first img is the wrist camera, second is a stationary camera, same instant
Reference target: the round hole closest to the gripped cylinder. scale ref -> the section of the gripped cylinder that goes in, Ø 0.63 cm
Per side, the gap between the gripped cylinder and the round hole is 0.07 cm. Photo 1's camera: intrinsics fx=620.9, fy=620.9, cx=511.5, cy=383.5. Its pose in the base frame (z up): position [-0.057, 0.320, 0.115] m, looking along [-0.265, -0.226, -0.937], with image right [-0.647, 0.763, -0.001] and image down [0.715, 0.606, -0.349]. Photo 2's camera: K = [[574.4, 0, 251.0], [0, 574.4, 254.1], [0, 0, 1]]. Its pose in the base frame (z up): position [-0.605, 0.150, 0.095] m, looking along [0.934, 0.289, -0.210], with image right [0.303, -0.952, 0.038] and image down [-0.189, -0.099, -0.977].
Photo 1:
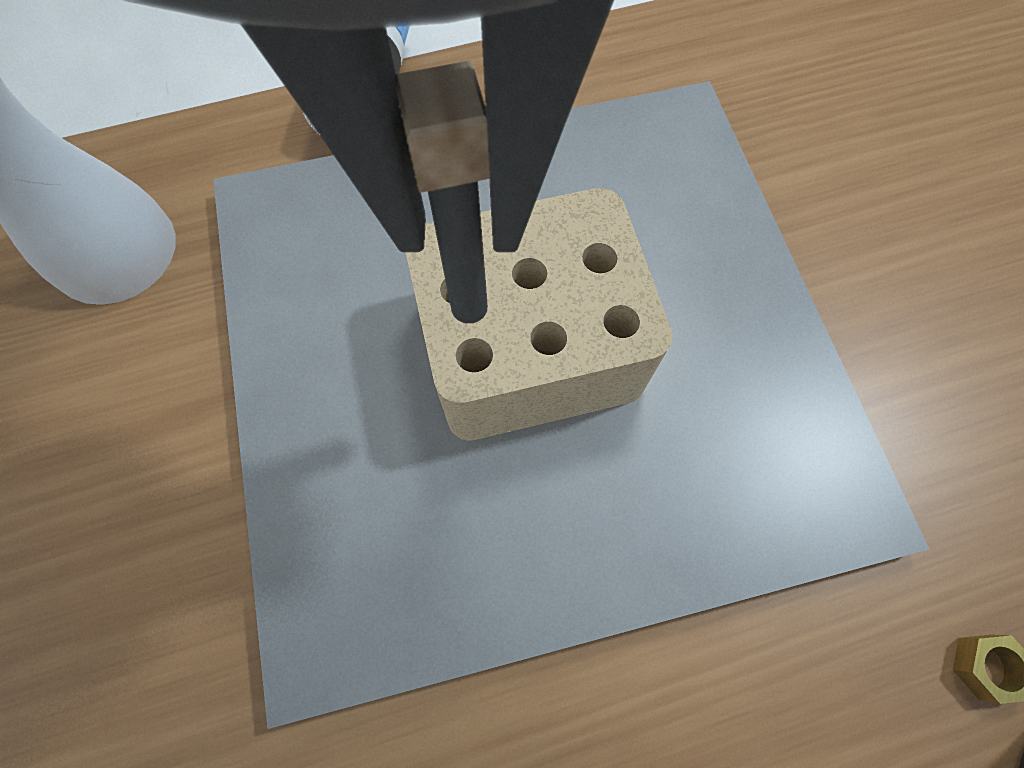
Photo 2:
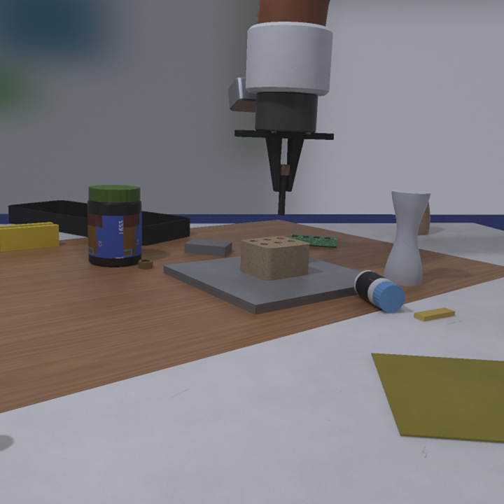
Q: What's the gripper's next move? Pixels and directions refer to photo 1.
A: It's lined up and straight, so guide it straight in.
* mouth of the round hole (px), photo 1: [474, 355]
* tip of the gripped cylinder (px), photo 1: [469, 307]
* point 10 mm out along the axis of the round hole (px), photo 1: [471, 334]
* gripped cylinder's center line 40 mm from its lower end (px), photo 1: [446, 140]
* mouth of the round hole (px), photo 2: [280, 238]
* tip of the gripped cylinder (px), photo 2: [281, 215]
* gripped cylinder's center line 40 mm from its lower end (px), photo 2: [283, 171]
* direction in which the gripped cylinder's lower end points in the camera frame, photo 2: [-0.04, 0.98, 0.21]
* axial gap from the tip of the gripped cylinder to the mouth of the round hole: 22.0 mm
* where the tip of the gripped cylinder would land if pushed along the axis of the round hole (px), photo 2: [280, 238]
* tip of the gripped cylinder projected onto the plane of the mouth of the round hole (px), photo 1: [476, 356]
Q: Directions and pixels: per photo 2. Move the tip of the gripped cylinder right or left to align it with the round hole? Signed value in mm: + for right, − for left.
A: +0.6
